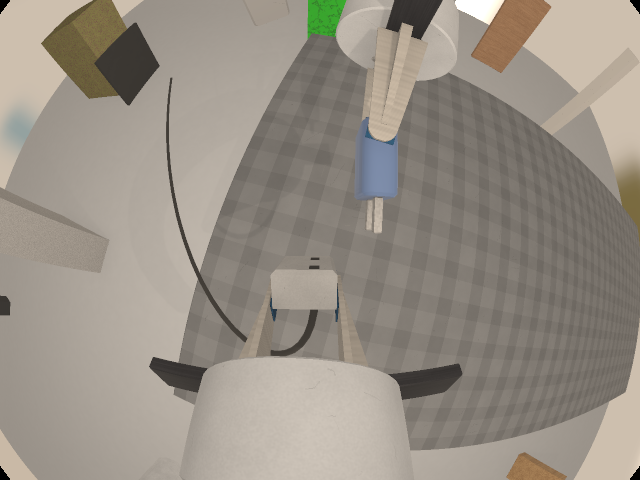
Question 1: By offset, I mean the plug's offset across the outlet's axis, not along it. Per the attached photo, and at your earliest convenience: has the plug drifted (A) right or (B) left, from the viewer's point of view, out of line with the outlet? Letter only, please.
A
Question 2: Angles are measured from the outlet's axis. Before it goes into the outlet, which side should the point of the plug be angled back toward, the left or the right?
It should be angled back toward the right.
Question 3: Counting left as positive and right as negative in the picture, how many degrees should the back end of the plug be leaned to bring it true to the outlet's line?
2°
